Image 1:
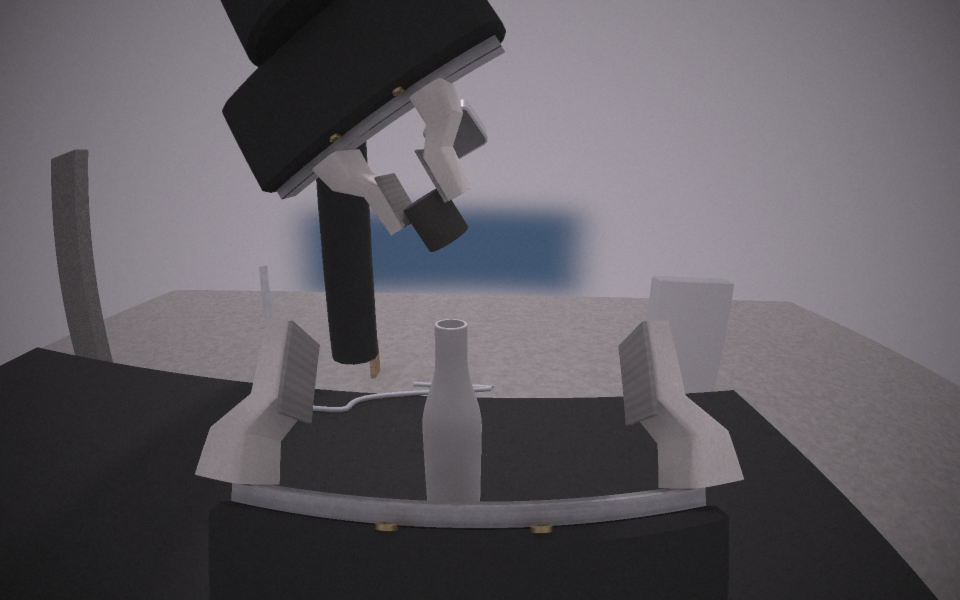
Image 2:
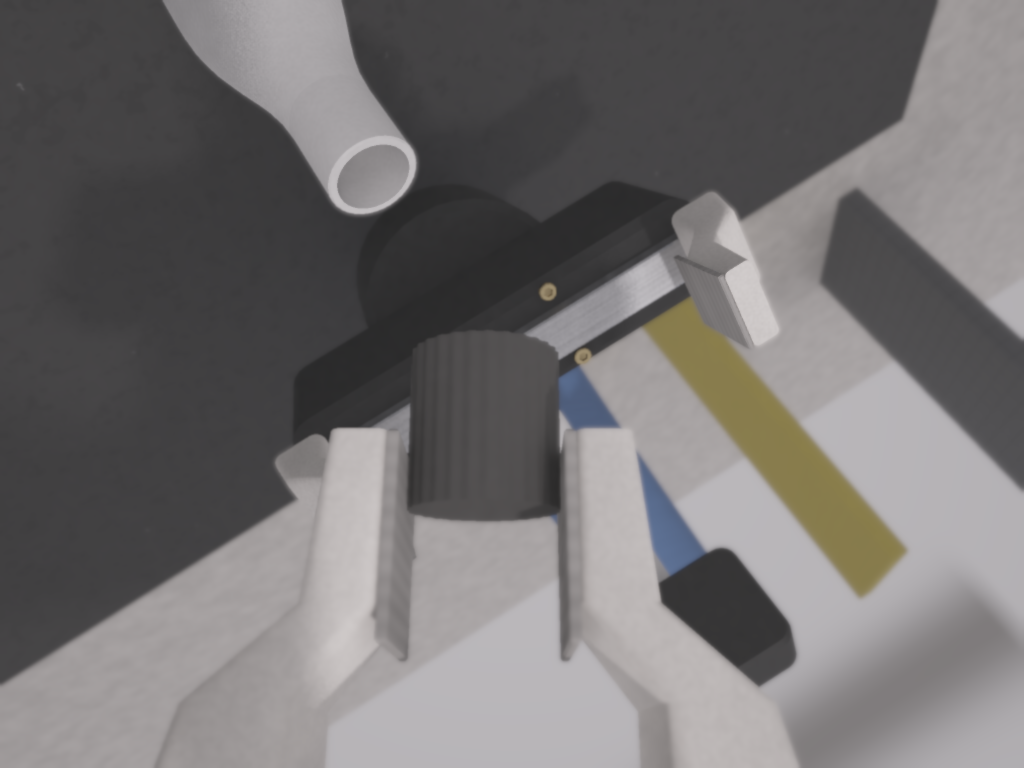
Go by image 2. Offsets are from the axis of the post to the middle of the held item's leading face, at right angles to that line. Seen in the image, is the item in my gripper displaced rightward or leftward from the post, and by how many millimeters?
Leftward, 0.9 mm
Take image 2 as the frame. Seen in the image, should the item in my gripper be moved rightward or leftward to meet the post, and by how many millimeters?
Rightward, 0.9 mm
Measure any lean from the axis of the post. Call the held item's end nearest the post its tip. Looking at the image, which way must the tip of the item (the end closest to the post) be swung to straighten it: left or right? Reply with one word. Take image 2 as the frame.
left
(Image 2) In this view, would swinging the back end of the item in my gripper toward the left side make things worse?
Yes
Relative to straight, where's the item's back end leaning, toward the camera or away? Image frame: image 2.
It's leaning away from the camera.
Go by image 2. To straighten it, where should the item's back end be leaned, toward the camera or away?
It should be leaned toward the camera.
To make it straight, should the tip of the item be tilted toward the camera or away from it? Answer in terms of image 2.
The tip should be tilted 7° away from the camera.
